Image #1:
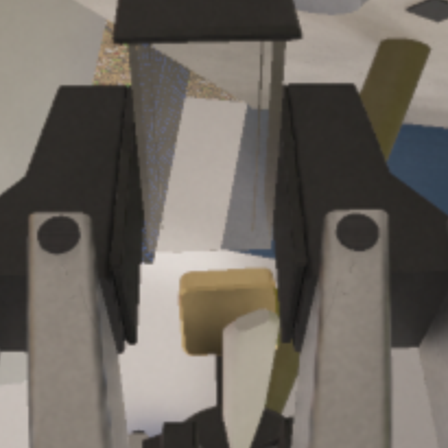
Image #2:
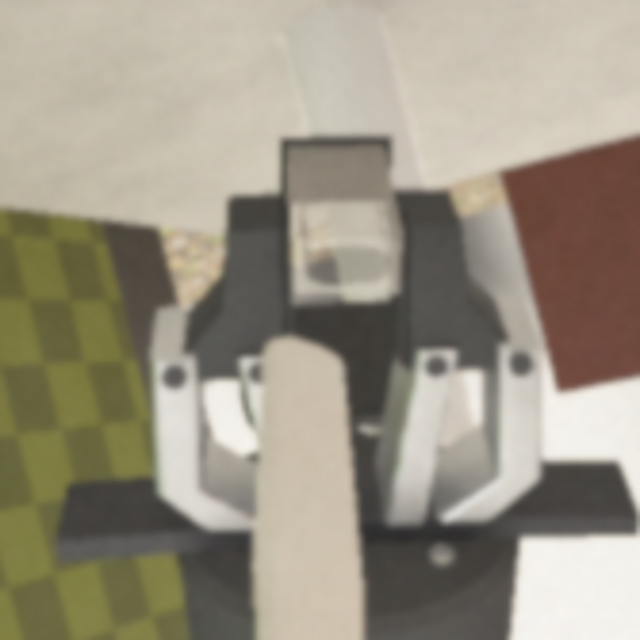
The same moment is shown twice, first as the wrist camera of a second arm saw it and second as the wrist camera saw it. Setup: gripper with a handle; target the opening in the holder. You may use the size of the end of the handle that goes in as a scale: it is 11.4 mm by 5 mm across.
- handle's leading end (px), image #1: (252, 320)
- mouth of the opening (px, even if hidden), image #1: (208, 224)
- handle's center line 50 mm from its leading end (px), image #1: (245, 397)
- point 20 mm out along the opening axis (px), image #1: (209, 303)
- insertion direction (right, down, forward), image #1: [0.00, -0.74, -0.67]
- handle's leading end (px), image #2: (302, 351)
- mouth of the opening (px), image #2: (346, 265)
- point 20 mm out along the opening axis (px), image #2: (354, 331)
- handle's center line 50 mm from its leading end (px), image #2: (306, 523)
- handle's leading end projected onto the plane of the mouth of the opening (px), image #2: (297, 248)
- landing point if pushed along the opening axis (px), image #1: (259, 205)
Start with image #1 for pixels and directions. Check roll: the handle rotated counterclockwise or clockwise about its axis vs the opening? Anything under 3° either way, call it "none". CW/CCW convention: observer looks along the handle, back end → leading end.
clockwise
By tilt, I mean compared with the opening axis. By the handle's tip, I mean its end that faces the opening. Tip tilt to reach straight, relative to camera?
12° away from the camera.
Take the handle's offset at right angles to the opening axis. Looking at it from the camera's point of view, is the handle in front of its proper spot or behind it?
behind
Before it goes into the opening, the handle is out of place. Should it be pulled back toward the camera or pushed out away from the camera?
Pulled back
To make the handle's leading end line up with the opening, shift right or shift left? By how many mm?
left, 7.7 mm
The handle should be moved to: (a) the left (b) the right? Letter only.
a
